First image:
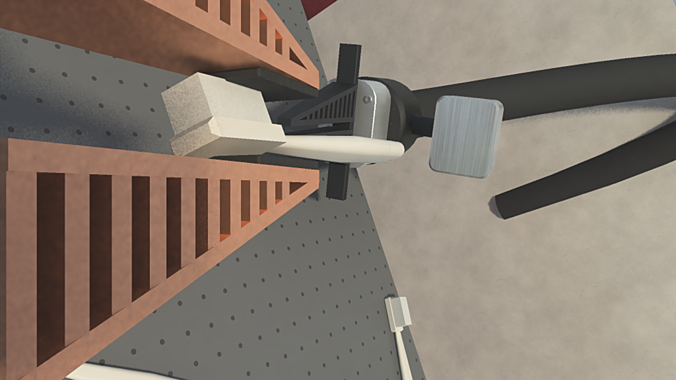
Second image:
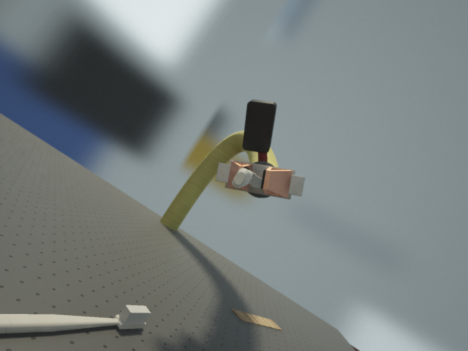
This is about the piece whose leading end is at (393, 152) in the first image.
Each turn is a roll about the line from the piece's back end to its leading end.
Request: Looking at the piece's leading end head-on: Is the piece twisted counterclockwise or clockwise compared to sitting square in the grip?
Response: Clockwise
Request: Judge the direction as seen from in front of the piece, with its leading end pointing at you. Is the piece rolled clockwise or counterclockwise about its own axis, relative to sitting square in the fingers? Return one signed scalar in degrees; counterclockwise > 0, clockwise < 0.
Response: -21
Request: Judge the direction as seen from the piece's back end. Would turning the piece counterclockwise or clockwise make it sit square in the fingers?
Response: Clockwise
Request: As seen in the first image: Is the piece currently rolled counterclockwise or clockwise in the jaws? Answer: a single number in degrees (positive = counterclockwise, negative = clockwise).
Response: +21
